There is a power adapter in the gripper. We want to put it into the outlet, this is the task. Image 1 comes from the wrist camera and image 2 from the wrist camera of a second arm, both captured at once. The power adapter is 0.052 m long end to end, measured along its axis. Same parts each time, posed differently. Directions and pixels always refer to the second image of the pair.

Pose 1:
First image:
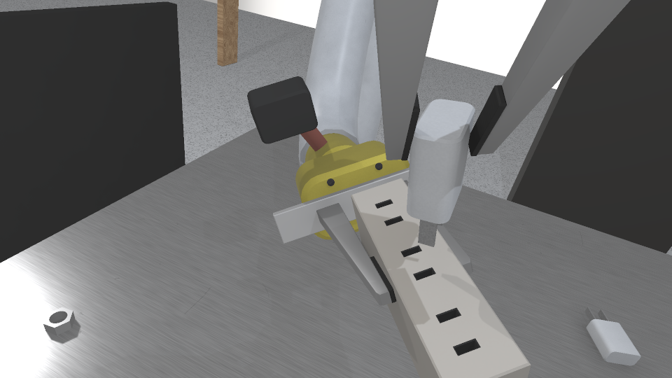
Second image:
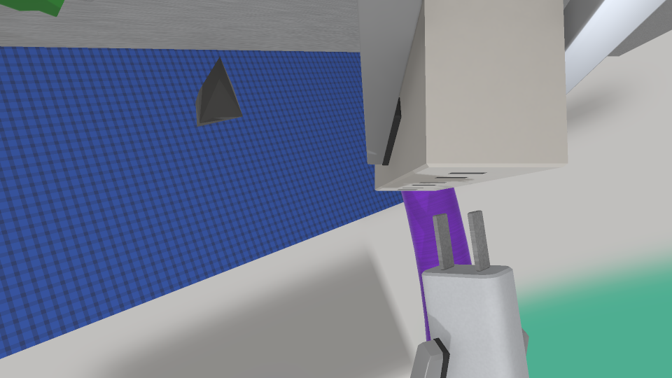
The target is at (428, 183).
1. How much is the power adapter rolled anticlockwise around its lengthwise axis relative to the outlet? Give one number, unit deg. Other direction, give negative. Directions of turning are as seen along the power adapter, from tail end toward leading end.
-41
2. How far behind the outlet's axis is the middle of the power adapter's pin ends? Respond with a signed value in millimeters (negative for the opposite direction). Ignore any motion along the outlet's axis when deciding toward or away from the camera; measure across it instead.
-2
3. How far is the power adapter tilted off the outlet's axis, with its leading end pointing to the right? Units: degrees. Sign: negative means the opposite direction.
-7
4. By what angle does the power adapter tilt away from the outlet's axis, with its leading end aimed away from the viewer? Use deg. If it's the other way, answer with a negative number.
-2
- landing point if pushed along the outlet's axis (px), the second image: (456, 183)

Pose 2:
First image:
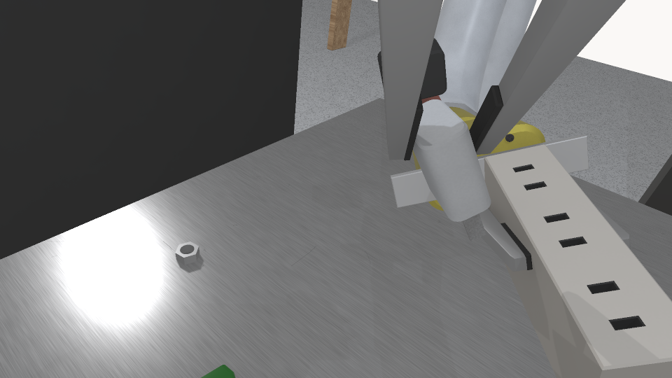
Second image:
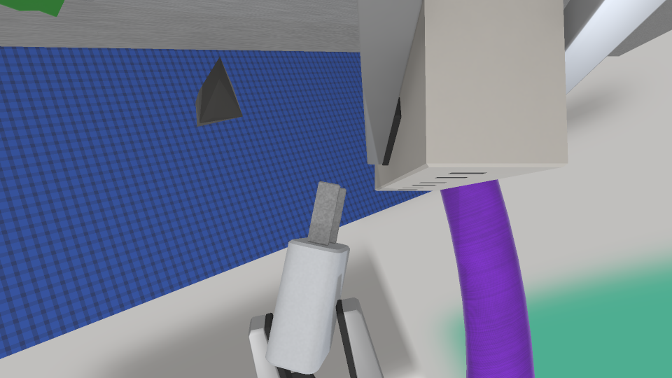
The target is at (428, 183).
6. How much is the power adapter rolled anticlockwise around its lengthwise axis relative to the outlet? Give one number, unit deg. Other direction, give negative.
10
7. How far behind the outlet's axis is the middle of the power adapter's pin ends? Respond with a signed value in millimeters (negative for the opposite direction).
-13
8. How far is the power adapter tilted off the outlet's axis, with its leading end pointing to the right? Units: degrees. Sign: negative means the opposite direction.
11
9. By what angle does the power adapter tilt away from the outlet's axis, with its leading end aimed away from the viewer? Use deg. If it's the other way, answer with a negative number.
2
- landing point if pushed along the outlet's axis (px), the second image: (333, 182)

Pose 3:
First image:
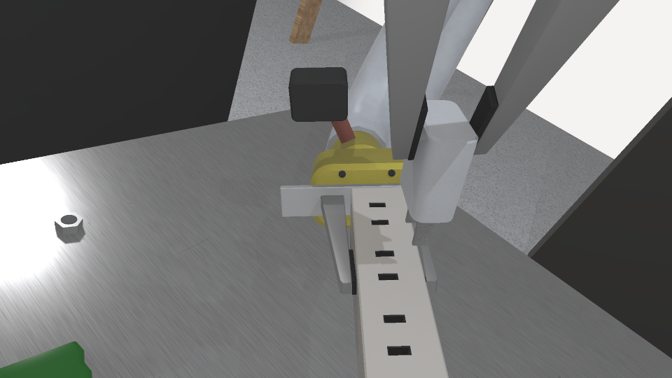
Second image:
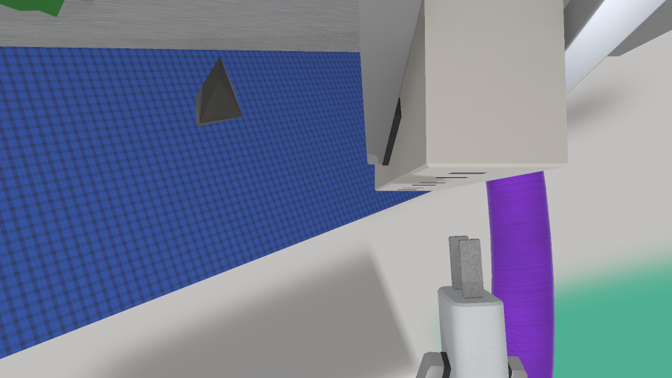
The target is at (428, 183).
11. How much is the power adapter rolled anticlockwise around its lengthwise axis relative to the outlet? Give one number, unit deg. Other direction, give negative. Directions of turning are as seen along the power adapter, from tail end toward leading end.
3
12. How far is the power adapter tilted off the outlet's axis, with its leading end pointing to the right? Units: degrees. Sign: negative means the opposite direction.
-3
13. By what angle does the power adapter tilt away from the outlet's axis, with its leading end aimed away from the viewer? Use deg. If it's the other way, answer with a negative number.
-1
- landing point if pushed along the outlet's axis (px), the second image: (462, 183)

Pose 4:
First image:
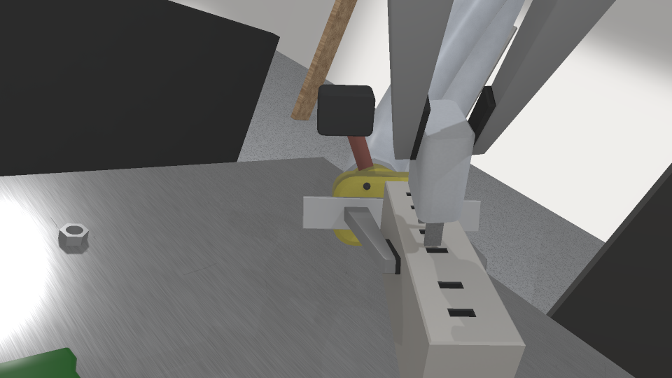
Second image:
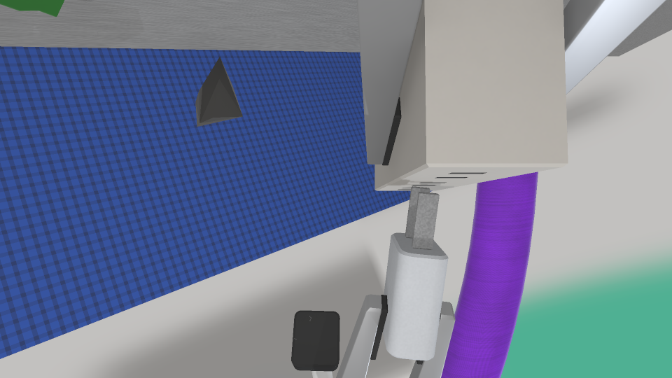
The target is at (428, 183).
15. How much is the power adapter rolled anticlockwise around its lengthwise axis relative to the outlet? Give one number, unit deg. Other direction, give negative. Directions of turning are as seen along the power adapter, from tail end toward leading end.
0
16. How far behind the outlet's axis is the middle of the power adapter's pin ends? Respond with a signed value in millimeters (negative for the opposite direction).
-2
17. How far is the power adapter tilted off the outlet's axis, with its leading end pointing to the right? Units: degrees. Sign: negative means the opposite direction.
8
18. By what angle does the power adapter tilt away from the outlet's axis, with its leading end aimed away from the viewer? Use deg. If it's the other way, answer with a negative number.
-9
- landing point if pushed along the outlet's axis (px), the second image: (424, 183)

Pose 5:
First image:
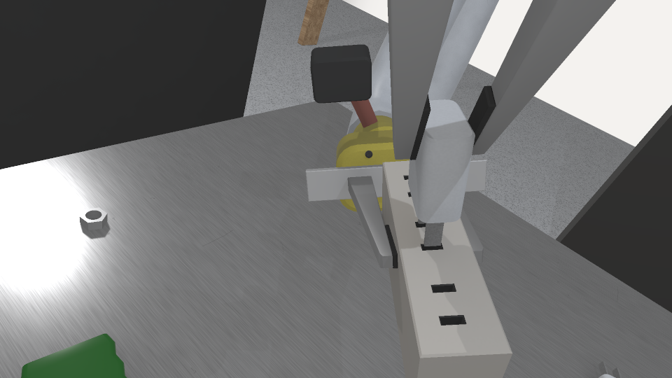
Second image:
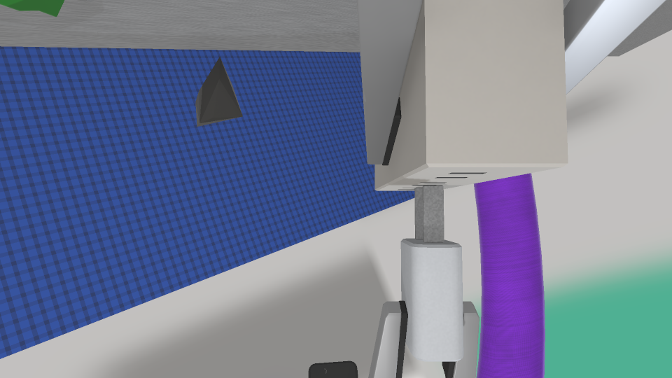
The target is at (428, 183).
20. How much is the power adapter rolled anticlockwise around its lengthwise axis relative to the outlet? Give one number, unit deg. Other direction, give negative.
0
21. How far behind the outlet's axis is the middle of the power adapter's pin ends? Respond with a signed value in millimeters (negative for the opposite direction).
0
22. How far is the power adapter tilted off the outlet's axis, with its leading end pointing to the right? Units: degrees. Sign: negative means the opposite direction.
0
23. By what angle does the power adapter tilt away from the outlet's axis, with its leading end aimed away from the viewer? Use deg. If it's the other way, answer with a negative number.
0
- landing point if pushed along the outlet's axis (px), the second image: (428, 183)

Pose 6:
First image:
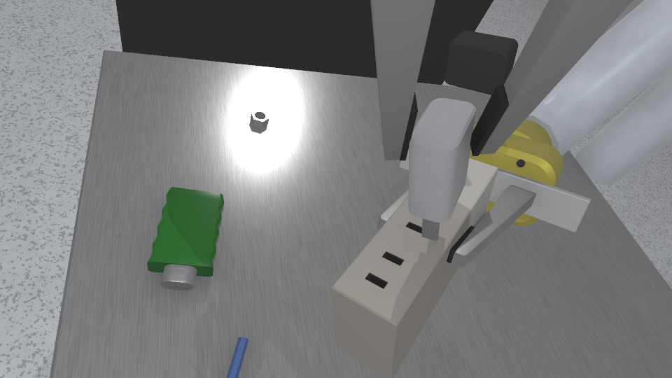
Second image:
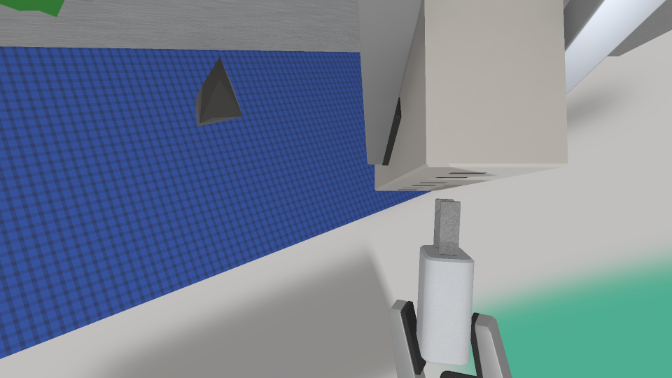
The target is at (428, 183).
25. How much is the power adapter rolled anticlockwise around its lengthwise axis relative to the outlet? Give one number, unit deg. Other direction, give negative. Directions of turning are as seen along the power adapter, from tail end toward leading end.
7
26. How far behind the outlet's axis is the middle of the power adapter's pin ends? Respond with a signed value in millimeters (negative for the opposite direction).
8
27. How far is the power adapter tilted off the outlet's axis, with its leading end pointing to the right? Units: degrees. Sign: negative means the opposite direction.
3
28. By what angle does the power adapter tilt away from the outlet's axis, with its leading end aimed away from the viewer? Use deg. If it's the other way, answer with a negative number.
-4
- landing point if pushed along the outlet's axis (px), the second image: (447, 185)
